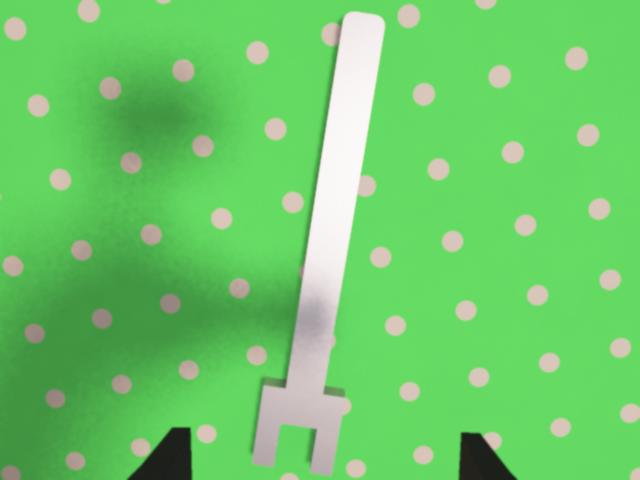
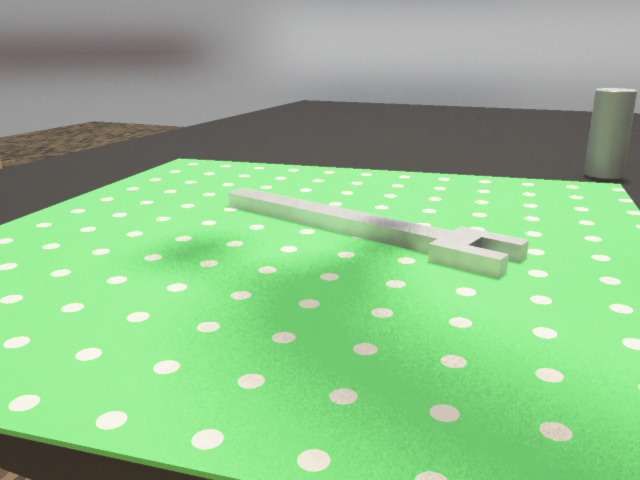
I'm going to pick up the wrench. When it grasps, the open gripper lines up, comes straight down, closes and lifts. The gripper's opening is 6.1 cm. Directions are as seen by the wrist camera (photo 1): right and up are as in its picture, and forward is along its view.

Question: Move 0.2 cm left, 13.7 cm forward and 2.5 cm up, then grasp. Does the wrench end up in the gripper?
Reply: Yes.
